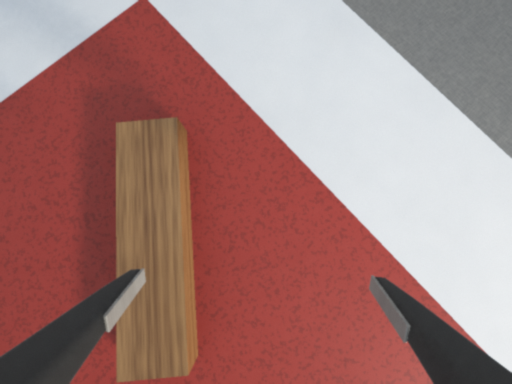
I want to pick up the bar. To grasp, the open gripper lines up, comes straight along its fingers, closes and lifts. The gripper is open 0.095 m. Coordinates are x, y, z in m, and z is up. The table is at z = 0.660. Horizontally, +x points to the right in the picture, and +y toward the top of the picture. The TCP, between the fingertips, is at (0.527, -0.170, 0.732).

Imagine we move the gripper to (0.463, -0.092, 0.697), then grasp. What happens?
The fingers miss it, and close on air.
